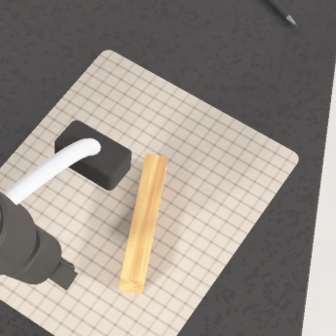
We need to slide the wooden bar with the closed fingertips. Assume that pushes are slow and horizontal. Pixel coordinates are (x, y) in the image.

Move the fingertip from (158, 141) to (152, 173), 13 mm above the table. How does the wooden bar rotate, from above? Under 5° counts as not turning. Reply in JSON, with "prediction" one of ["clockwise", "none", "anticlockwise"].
{"prediction": "none"}
